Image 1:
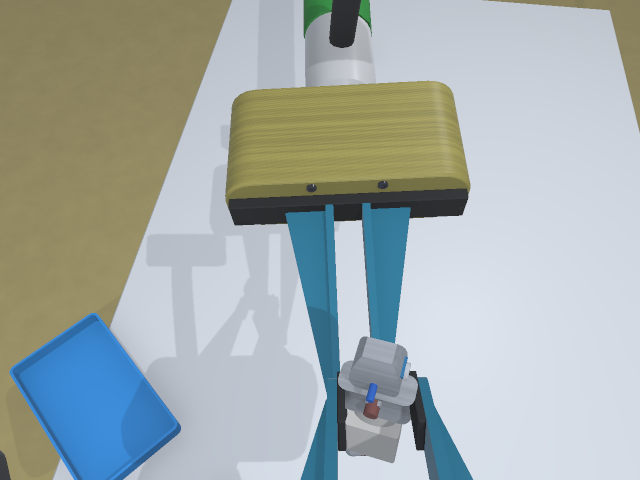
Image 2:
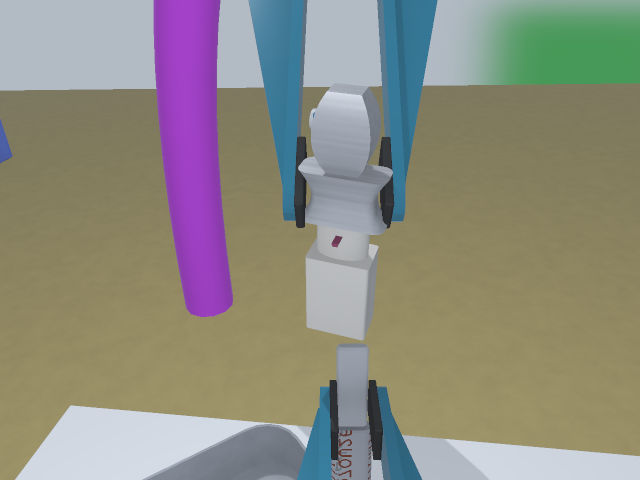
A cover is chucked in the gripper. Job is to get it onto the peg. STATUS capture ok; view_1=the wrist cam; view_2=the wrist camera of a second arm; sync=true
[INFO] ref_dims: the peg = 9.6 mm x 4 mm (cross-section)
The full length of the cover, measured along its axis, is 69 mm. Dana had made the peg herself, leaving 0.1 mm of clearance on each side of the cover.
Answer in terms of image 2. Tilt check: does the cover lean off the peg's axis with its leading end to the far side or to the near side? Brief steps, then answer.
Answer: If it were straight, the cover would be seen about 67° from end-on
It's seen about 47° from end-on
Its rear end leans 67 - 47 = 20° to the near side, so its leading end points to the far side
So: far side
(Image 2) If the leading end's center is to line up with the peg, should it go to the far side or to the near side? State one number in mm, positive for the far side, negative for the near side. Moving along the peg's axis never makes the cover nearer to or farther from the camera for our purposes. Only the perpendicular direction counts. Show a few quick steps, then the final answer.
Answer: Leading end at (340, 321), peg at (352, 345)
Gap along the axis ≈ 9.0 mm
Pushed straight on, it lands at (339, 350)
Its miss has a component of 4.9 px to the near side
Scale that way ≈ 1.47 px/mm
Offset = 4.9 / 1.47 = 3.3 mm
So: +3.3
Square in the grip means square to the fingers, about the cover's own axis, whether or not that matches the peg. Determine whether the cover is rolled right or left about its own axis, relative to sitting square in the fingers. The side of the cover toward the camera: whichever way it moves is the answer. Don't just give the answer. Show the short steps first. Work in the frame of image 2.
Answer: Across its leading end, its midline runs from (312, 315) to (368, 328)
Square in the fingers, that would run from (310, 320) to (369, 322)
So it's rolled about 17° left
So: left
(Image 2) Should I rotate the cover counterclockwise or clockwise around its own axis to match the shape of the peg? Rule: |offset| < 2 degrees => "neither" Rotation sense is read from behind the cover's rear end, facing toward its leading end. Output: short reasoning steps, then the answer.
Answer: Across its leading end, its midline runs from (312, 315) to (368, 328)
Matched to the peg, that would run from (310, 321) to (369, 321)
So it's rolled about 18° clockwise
So: counterclockwise
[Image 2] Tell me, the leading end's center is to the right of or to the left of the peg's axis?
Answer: left
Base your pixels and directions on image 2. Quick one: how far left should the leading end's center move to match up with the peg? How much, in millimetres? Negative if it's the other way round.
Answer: -3.8
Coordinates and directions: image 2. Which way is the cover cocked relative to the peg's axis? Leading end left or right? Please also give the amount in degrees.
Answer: left, 1 degree
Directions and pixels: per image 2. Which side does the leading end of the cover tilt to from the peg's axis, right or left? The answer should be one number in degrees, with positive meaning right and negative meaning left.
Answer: -1
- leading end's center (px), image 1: (373, 440)
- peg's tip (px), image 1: (362, 449)
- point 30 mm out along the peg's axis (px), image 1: (365, 453)
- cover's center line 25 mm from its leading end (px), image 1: (375, 414)
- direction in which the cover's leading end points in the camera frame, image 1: [0.05, 0.63, 0.78]
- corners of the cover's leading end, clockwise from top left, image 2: (318, 302), (373, 315), (363, 341), (305, 327)
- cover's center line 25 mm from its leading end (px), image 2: (342, 251)
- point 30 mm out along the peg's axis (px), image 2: (354, 248)
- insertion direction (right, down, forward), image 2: [0.00, 0.97, 0.24]
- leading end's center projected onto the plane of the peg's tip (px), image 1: (372, 440)
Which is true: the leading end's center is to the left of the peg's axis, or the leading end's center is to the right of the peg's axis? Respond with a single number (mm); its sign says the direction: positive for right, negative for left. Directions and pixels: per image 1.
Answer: +3.9
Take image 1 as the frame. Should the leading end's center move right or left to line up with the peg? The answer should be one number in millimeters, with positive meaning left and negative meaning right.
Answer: +3.9
